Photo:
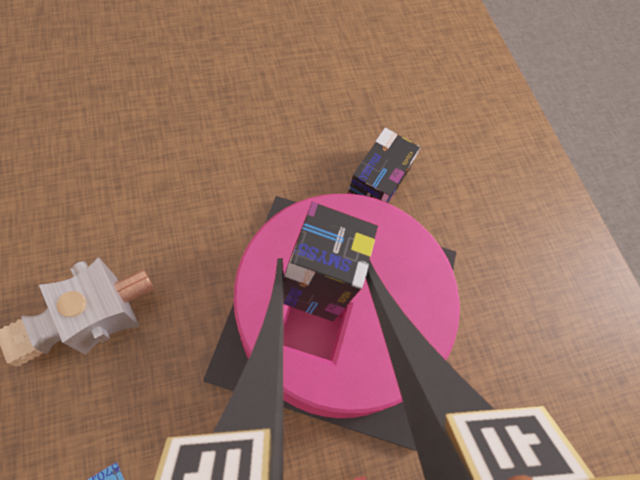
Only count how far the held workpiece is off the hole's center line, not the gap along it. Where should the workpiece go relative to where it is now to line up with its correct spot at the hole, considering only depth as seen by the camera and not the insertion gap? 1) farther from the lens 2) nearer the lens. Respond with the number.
2
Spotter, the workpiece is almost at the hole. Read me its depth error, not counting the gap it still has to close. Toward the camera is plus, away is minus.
-6.4 mm
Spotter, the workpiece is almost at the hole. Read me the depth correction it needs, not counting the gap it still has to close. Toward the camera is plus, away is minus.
+6.4 mm
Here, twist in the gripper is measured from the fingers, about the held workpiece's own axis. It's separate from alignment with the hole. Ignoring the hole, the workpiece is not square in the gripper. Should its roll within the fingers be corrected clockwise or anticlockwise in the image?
Anticlockwise
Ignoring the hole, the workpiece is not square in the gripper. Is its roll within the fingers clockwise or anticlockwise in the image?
Clockwise
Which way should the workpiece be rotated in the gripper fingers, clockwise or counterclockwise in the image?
Counterclockwise
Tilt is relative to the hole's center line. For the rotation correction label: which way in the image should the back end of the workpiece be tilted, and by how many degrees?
Left, 6°
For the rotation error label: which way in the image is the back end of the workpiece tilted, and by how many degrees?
Right, 6°
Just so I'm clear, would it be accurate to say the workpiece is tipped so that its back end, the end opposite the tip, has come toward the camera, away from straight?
No
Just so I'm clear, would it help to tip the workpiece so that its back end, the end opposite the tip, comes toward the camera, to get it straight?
Yes
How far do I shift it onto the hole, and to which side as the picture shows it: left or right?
4.6 mm to the right
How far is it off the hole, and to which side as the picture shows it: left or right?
4.6 mm to the left
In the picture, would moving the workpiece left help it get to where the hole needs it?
No
